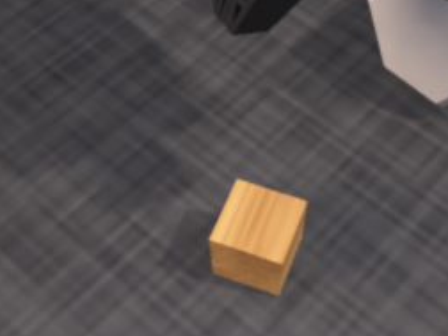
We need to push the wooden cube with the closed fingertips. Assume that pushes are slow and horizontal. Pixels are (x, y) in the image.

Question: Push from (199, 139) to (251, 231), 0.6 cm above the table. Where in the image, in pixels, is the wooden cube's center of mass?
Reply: (258, 238)

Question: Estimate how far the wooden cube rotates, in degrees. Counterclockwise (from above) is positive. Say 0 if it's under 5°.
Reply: 0
